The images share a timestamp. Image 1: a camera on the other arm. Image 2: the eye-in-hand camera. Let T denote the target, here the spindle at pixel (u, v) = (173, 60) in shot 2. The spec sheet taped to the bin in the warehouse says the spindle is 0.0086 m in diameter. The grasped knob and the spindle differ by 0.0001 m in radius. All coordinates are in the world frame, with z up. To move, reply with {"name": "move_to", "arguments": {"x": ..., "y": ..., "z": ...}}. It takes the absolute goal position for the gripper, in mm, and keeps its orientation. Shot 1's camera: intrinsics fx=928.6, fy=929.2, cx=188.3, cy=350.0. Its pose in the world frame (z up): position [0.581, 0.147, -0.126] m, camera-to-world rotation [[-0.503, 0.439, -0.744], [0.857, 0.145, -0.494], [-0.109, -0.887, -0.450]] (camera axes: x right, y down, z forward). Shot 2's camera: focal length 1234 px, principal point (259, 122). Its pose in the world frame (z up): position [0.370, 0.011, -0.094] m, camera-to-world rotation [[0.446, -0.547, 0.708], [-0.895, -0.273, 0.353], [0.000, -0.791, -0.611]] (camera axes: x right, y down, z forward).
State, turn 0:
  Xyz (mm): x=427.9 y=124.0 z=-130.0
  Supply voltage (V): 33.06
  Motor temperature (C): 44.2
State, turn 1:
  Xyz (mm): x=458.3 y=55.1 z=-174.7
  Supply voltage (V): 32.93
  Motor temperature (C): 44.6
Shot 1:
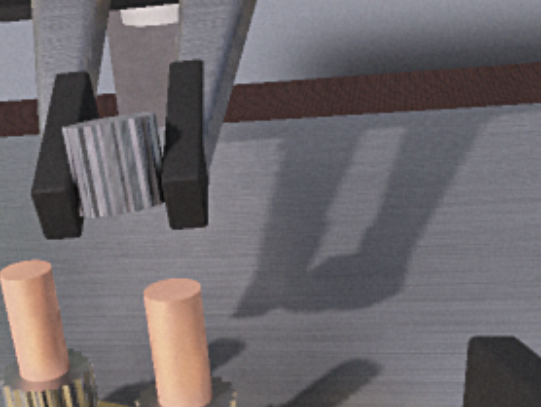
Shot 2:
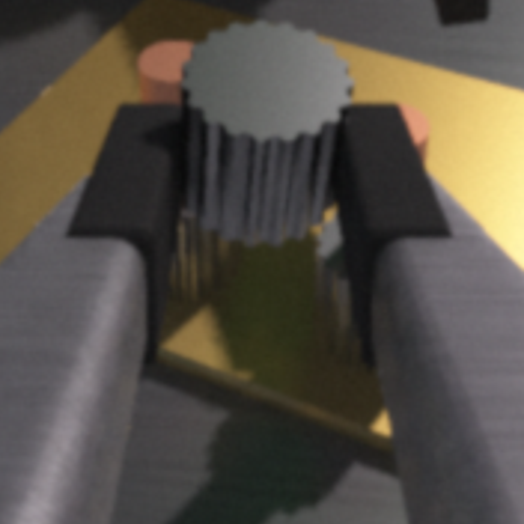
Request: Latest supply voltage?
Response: 32.93 V

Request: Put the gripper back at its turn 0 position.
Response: {"name": "move_to", "arguments": {"x": 427.9, "y": 124.0, "z": -130.0}}

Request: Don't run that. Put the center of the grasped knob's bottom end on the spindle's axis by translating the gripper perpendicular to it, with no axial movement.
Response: {"name": "move_to", "arguments": {"x": 478.9, "y": 76.8, "z": -174.7}}

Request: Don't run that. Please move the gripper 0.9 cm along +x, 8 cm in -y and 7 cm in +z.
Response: {"name": "move_to", "arguments": {"x": 467.3, "y": -24.9, "z": -104.7}}
